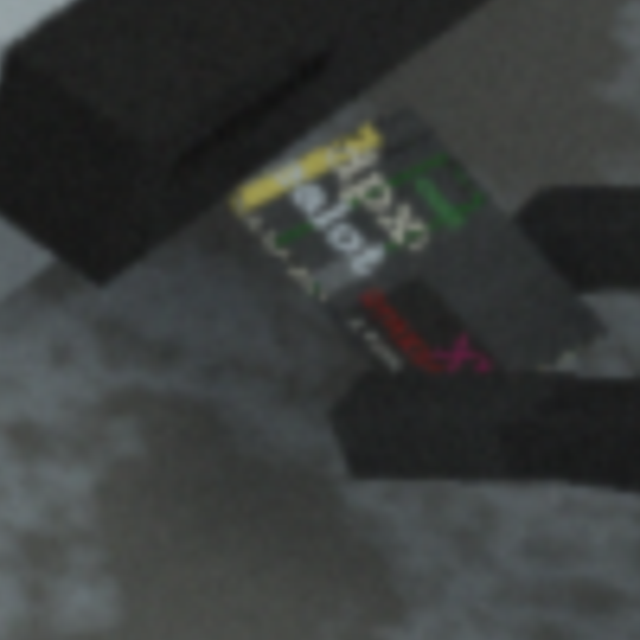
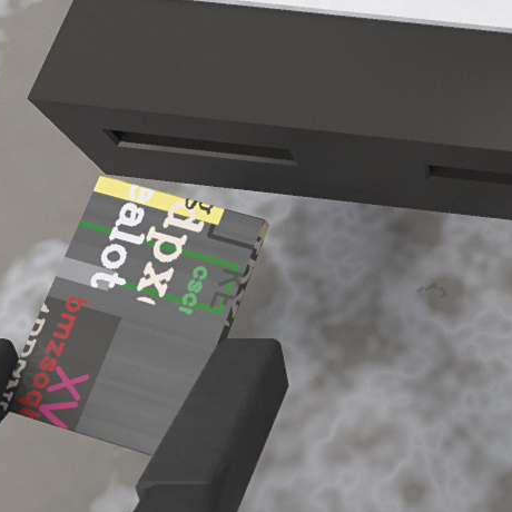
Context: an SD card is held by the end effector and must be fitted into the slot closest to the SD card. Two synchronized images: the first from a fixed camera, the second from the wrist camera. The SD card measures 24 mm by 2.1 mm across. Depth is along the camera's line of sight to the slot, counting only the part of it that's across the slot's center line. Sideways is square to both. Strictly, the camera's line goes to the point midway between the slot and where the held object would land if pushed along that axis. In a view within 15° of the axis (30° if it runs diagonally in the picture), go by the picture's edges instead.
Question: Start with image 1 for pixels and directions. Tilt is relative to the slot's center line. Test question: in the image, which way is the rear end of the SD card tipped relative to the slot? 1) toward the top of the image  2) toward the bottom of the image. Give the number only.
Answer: 2
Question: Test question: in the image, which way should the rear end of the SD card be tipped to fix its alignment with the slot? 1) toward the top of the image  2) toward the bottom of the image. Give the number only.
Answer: 1
